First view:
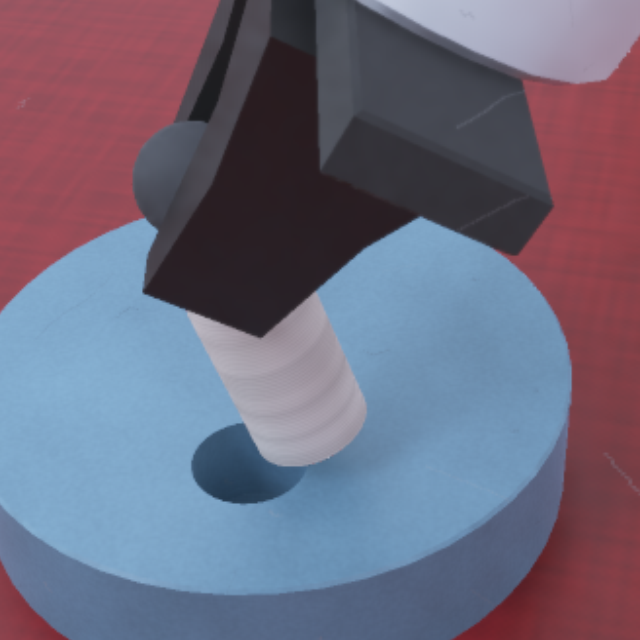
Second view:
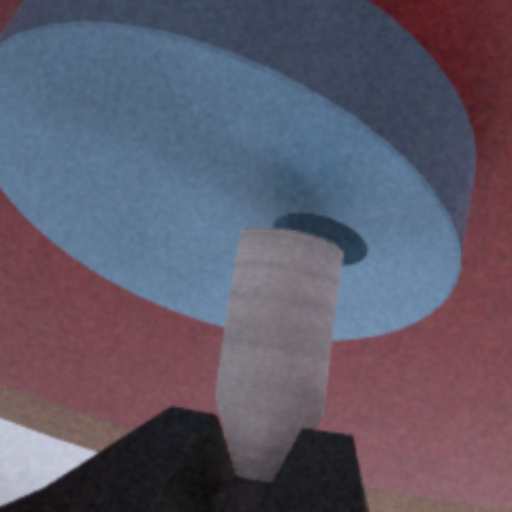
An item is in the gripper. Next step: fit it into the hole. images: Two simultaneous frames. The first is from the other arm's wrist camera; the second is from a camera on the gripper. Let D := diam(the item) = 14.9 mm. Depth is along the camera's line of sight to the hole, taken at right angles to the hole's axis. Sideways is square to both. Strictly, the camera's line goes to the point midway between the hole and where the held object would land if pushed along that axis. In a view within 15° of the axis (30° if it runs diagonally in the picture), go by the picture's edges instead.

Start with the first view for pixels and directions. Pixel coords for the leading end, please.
[312, 426]
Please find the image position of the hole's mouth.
[249, 461]
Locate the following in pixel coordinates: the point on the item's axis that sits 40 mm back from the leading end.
[189, 175]
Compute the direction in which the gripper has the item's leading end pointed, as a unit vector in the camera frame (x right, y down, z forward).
[0.32, 0.74, 0.60]
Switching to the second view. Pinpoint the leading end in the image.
[292, 241]
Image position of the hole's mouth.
[319, 240]
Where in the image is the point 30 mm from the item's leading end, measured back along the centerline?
[264, 454]
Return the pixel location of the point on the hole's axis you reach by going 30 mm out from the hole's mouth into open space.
[274, 426]
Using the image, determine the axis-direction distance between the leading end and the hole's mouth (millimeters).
5.4 mm
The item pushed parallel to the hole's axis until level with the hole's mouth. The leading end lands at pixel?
[301, 209]
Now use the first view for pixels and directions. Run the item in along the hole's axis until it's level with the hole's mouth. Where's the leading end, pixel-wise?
[314, 456]
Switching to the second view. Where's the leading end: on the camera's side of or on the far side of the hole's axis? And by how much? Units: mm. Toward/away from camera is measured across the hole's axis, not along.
camera's side, 7.5 mm
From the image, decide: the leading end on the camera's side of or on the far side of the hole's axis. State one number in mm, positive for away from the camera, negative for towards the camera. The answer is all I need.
-7.5
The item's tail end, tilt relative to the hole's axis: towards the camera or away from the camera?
away
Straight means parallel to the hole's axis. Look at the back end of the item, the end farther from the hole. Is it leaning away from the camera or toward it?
Away
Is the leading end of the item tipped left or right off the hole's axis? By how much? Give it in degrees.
left, 6.3 deg
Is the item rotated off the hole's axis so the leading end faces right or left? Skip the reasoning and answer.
left
